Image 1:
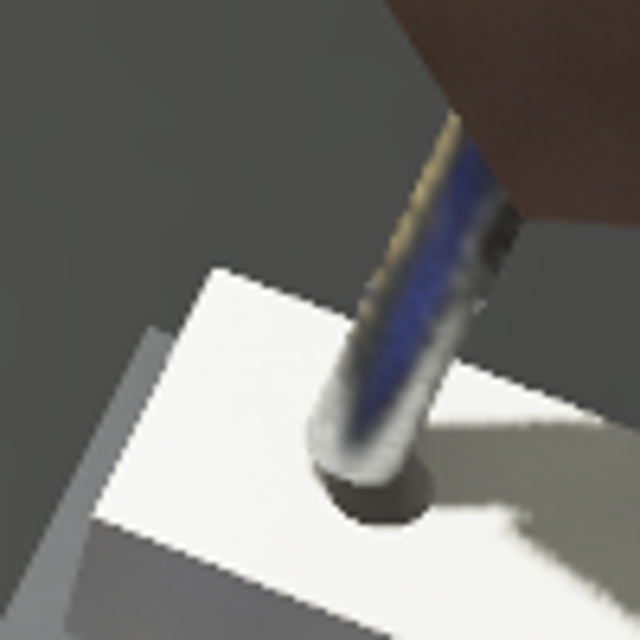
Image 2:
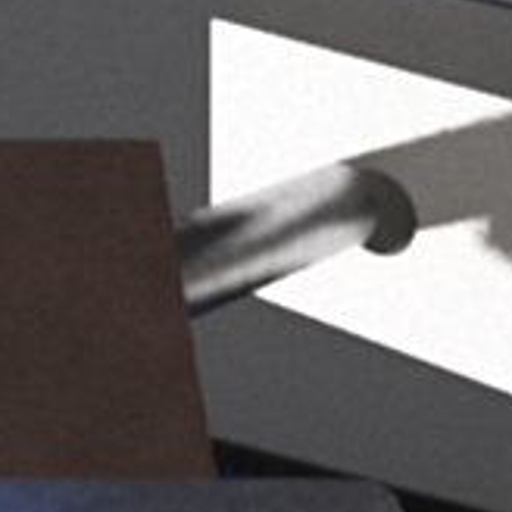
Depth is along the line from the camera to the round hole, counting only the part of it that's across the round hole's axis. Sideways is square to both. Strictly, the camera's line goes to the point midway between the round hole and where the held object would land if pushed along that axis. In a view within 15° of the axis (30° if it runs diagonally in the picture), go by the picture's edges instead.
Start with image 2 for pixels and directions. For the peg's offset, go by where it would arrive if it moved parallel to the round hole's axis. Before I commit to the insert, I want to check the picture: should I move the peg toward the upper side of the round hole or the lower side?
Move it toward the lower side in the picture.

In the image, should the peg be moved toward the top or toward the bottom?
Bottom

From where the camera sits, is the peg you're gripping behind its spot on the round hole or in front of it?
Behind

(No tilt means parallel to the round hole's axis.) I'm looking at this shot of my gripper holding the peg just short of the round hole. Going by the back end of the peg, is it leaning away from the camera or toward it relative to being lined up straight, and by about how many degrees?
Toward the camera, 12°

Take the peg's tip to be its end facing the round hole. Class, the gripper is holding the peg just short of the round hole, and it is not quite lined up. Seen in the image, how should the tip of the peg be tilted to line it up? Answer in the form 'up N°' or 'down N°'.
up 6°

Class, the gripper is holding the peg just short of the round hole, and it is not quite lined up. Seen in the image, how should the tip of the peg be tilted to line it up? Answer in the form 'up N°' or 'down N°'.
up 6°

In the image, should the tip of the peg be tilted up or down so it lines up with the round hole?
up
